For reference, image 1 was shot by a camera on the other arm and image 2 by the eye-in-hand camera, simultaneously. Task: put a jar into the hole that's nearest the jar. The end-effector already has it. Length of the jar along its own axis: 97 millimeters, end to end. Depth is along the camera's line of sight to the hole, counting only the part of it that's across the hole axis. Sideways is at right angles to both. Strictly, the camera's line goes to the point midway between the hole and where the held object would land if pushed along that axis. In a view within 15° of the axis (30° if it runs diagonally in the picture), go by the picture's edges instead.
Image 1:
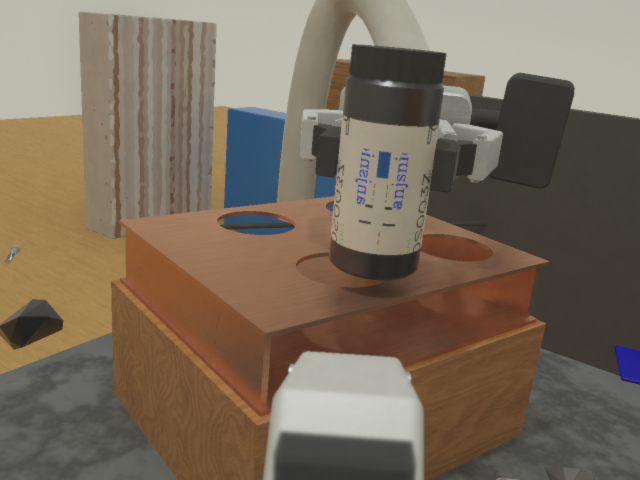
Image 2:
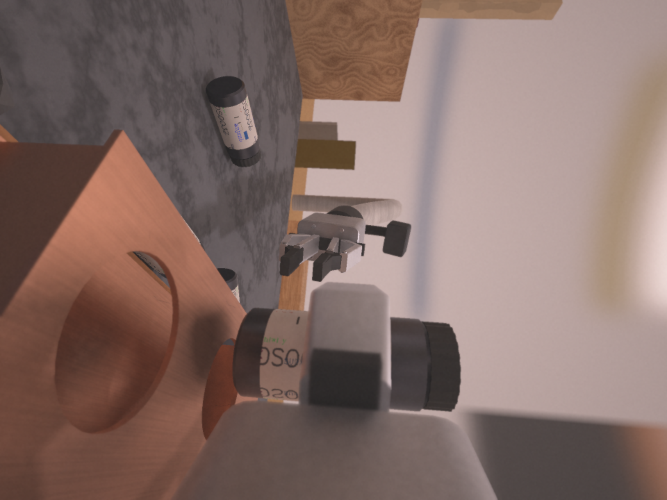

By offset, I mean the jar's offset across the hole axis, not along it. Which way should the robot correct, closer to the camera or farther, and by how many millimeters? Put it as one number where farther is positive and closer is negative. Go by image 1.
+10.5 mm
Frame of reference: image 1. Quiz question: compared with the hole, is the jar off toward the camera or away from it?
Toward it
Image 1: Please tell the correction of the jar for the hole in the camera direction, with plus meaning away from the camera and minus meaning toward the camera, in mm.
+10.5 mm
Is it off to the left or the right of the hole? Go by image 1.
right
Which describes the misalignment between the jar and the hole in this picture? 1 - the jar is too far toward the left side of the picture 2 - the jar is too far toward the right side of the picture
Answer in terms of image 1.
2
